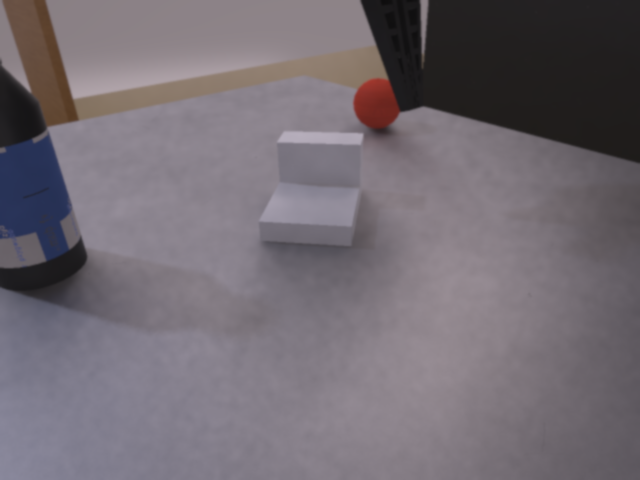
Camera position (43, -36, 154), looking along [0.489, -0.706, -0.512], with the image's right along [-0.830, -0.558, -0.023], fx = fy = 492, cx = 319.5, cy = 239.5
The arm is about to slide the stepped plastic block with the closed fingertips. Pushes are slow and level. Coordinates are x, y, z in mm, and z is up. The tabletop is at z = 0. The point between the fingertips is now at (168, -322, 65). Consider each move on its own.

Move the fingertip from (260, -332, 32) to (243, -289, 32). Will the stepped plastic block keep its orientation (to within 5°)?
No.

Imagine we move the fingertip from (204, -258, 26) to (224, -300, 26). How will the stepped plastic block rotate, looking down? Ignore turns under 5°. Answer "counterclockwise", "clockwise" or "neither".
neither

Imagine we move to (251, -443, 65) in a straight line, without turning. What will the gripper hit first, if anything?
Nothing
